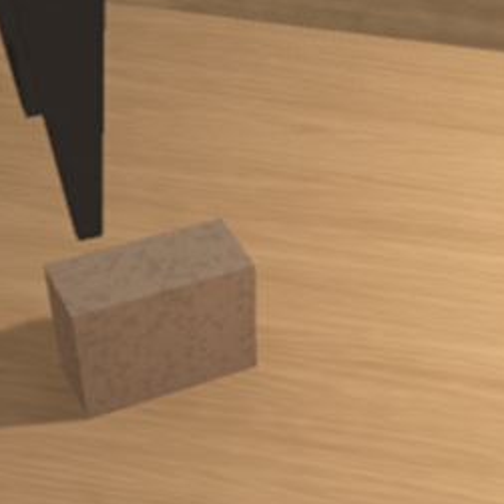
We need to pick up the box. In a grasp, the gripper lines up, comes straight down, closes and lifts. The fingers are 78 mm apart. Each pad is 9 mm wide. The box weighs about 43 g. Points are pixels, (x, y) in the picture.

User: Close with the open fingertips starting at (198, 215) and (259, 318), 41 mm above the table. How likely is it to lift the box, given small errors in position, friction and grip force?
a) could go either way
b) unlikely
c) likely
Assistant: c
